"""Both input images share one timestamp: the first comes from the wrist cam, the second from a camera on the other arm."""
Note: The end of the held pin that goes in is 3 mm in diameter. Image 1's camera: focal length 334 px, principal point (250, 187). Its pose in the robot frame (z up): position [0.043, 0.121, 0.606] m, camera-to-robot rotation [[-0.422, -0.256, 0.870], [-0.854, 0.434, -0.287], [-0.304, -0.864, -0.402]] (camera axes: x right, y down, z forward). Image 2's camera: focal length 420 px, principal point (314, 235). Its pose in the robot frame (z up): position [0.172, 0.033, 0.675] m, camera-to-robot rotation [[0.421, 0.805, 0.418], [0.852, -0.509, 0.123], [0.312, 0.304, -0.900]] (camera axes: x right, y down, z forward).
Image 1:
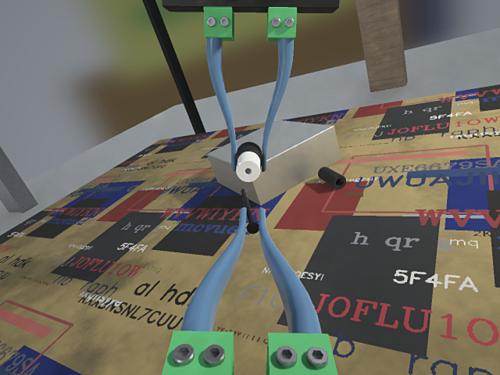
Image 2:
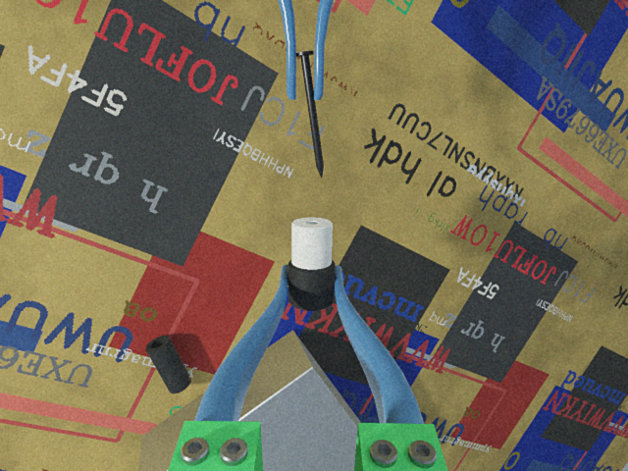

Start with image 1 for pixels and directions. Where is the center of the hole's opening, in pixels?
(248, 171)
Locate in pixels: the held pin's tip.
(242, 188)
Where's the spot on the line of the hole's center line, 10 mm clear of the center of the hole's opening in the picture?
(248, 177)
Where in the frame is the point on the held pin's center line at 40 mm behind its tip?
(251, 223)
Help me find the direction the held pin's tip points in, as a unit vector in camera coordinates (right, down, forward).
[-0.14, -0.44, 0.89]
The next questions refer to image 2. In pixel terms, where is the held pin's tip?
(321, 177)
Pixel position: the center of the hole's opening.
(312, 222)
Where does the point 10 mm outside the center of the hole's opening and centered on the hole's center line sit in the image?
(312, 197)
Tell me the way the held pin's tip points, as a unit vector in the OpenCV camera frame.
[0.14, 0.94, 0.30]
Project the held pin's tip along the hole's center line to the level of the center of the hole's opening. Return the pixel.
(320, 219)
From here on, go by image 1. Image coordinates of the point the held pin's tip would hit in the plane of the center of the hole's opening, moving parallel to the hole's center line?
(243, 177)
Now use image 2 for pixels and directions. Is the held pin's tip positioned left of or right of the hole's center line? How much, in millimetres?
Right, 3.3 mm
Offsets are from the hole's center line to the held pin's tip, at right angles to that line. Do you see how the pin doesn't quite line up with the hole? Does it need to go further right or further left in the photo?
It needs to go further left.
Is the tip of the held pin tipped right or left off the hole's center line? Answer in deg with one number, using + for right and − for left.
9
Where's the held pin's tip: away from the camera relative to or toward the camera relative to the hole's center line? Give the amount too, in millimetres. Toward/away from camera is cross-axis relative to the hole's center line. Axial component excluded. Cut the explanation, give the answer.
Away, 4.1 mm
